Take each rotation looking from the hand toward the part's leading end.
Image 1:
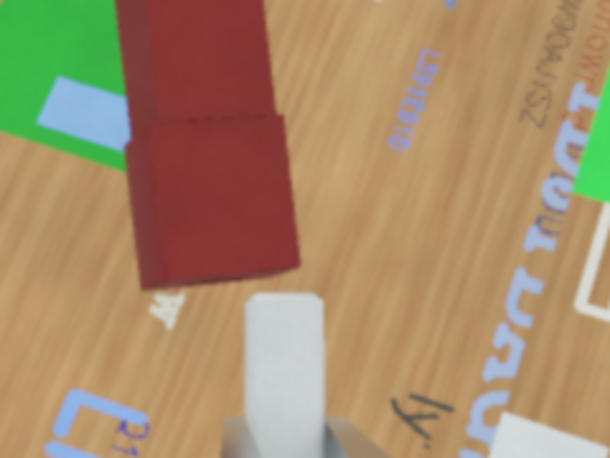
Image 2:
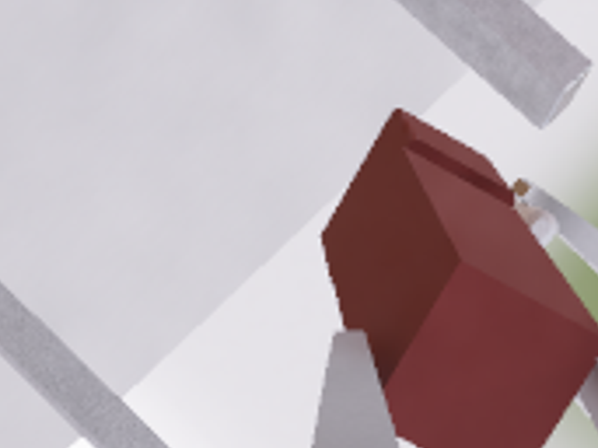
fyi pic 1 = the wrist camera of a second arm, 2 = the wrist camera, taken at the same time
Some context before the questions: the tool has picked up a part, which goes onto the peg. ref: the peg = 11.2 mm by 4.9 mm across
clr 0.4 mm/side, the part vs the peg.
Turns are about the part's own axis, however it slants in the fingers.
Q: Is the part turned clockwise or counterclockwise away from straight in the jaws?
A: Clockwise
